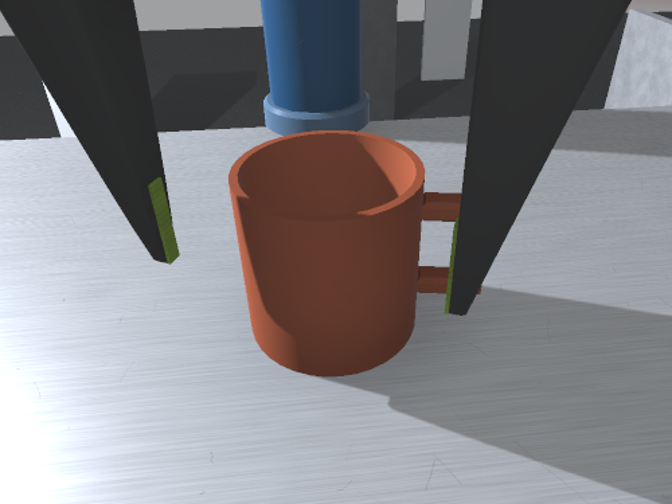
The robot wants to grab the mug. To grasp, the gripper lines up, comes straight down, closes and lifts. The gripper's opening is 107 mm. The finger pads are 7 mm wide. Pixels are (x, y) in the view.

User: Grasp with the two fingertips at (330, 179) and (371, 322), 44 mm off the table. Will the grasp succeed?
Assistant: Yes.
